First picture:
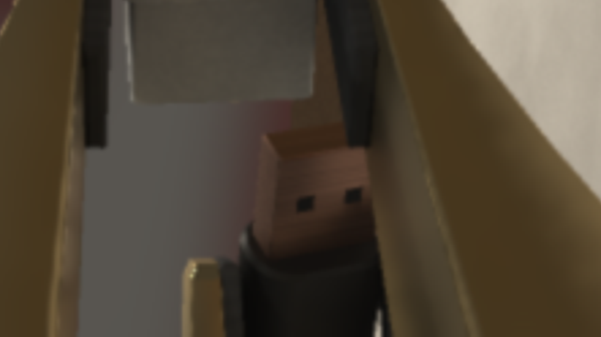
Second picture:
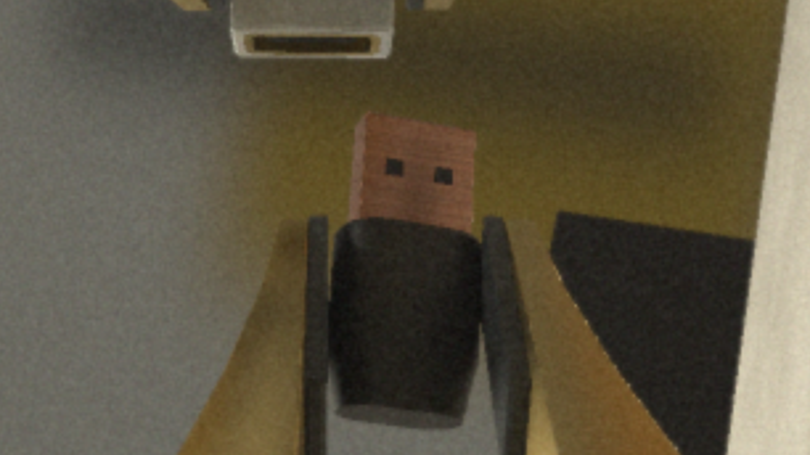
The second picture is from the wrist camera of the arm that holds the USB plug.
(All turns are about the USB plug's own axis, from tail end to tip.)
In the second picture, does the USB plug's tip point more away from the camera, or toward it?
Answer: away
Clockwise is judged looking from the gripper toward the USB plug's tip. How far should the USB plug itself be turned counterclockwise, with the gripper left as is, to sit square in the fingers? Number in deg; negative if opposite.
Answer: 15.6
